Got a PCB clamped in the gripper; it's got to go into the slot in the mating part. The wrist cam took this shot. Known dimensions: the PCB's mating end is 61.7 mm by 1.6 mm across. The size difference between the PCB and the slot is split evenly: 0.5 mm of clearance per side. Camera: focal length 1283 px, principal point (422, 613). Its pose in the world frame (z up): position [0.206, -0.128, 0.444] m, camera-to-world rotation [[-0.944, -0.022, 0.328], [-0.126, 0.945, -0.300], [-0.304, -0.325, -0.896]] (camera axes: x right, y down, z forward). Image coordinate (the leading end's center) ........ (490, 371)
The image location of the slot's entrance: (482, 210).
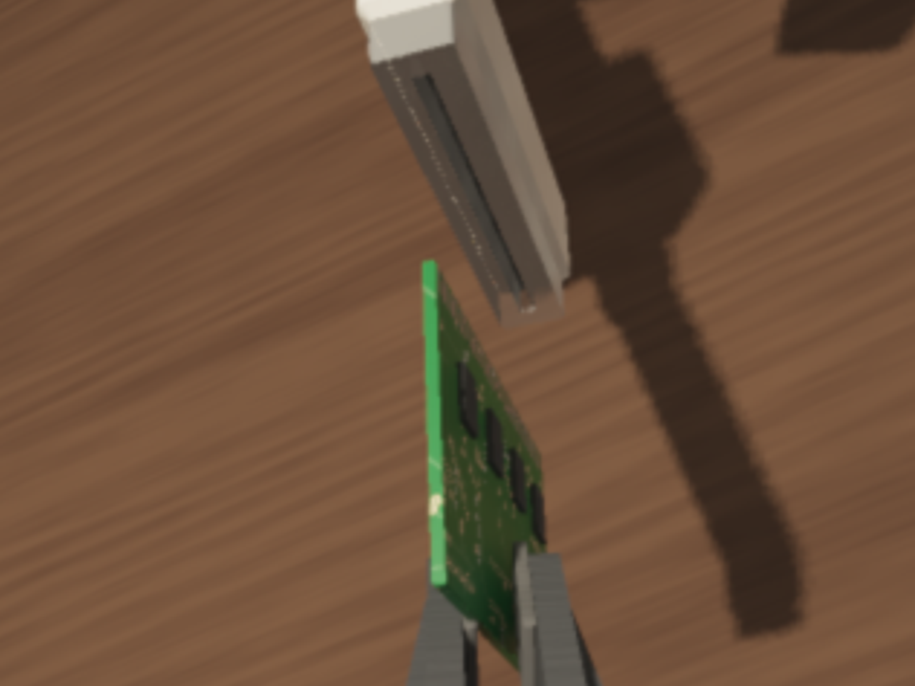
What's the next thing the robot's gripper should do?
It's lined up and straight, so push it straight in.
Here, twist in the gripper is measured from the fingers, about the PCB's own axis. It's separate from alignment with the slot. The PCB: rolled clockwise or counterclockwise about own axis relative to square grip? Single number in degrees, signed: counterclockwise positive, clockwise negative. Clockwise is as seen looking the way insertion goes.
15
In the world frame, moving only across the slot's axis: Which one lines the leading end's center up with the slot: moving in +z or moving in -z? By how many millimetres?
0 mm
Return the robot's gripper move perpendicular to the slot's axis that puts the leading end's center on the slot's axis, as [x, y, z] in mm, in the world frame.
[0.0, 0.0, -0.3]
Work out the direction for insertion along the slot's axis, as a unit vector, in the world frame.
[0.15, -0.99, 0.05]
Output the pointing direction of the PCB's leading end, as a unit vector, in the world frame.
[0.14, -0.99, 0.05]
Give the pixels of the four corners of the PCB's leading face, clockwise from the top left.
(425, 265), (437, 263), (539, 451), (530, 452)
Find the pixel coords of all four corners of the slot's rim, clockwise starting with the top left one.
(411, 78), (430, 73), (535, 309), (520, 312)
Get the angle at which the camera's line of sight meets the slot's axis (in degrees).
55°
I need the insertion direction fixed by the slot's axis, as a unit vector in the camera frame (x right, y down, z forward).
[-0.03, -0.95, 0.30]
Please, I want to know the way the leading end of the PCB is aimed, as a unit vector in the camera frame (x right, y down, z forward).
[-0.03, -0.95, 0.30]
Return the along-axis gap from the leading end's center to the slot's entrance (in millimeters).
28 mm
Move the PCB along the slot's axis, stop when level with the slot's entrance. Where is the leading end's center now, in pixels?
(481, 209)
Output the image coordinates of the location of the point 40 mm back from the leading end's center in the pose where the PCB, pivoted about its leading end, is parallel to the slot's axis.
(504, 631)
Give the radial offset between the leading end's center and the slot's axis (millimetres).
0 mm
